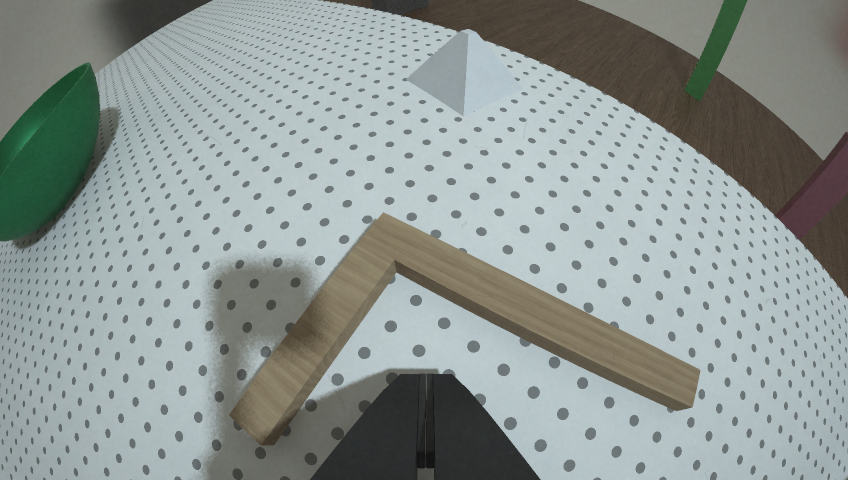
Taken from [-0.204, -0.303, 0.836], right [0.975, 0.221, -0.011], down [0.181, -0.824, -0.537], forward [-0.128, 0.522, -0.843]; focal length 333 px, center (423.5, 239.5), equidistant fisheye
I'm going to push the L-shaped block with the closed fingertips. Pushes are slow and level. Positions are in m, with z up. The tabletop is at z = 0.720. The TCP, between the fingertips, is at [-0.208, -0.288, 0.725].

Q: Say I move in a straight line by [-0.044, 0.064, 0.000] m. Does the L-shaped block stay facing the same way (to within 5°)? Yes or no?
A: No

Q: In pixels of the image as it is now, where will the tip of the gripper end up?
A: [358, 207]

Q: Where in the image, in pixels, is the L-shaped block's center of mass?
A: [462, 330]
